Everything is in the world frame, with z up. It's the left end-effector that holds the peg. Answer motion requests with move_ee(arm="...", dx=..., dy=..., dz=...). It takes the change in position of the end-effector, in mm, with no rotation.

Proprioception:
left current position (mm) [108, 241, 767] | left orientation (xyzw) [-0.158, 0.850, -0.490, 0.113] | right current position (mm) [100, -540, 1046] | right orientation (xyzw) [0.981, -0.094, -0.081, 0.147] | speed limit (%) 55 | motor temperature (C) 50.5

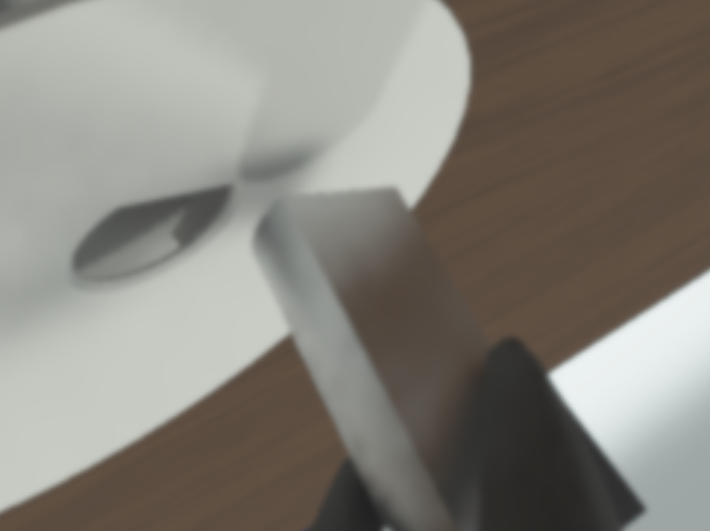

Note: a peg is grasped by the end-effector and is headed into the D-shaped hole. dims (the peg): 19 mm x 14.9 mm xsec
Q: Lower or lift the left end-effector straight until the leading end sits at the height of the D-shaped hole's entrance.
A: move_ee(arm="left", dx=0, dy=0, dz=-8)
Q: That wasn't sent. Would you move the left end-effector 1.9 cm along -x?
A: move_ee(arm="left", dx=-19, dy=0, dz=0)
